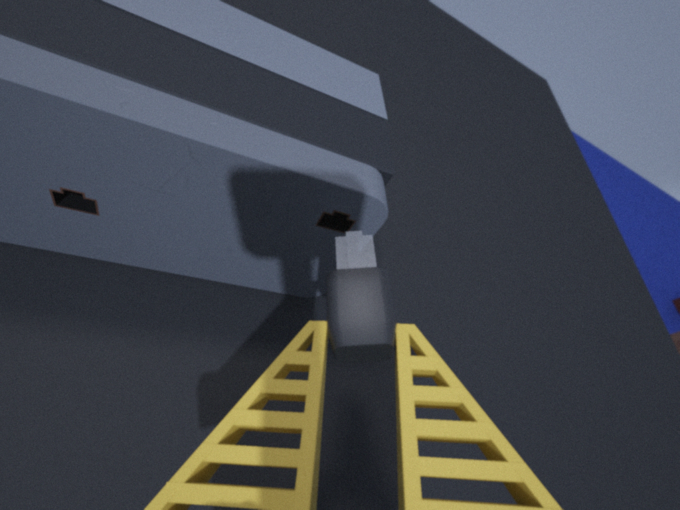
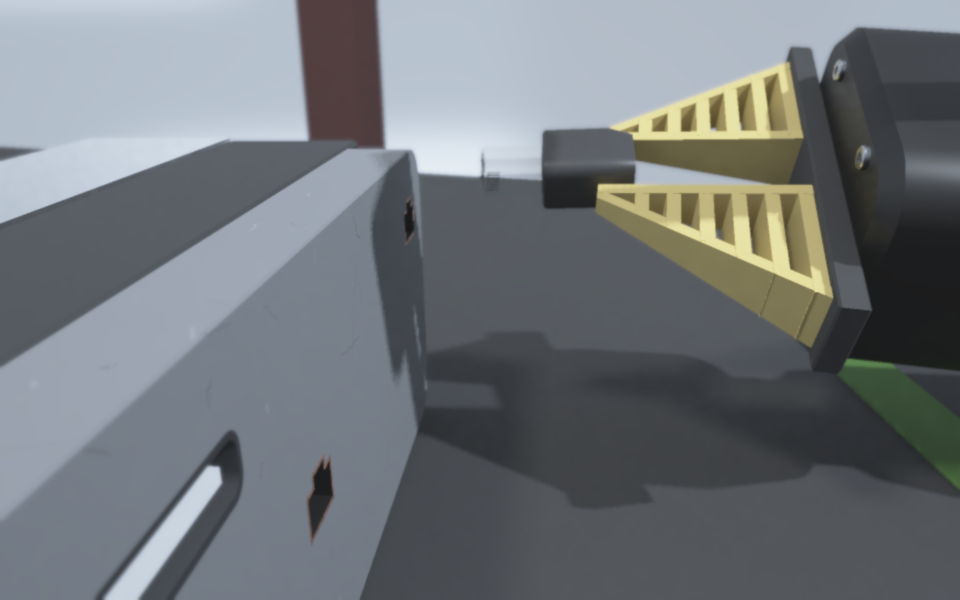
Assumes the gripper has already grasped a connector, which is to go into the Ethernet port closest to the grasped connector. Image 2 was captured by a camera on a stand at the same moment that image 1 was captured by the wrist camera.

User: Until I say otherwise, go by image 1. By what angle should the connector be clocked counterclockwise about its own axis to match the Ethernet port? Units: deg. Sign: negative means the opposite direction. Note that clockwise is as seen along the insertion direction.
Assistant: -27
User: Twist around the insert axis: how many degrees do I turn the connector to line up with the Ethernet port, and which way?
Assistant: 27°, clockwise
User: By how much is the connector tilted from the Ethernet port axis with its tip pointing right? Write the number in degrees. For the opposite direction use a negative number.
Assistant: -1
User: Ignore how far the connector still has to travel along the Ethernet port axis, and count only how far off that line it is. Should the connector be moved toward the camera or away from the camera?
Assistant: away from the camera
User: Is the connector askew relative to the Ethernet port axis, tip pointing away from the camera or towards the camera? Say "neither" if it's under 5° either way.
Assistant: neither
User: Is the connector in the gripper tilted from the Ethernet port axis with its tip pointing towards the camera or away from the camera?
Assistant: away
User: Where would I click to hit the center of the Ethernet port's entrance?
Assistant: (335, 223)
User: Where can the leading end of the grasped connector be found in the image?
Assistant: (353, 242)
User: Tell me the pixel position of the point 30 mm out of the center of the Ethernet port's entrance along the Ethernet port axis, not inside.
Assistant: (338, 290)
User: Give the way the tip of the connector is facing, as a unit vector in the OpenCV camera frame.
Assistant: [-0.04, -0.79, 0.61]
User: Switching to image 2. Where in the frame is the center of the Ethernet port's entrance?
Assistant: (409, 223)
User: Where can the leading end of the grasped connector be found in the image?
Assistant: (482, 171)
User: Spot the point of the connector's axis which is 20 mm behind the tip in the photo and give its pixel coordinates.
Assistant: (562, 168)
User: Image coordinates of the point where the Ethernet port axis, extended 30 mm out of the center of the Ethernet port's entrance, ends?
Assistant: (524, 224)
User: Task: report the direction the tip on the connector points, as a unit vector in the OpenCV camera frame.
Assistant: [-0.99, 0.01, 0.11]
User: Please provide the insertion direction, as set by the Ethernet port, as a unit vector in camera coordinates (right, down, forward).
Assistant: [-1.00, -0.02, 0.10]
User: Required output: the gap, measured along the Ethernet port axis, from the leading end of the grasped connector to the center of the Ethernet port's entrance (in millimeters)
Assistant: 19
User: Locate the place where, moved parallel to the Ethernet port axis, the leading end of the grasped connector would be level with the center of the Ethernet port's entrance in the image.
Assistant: (406, 171)
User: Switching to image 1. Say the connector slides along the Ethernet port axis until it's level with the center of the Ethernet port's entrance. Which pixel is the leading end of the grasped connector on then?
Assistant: (350, 199)
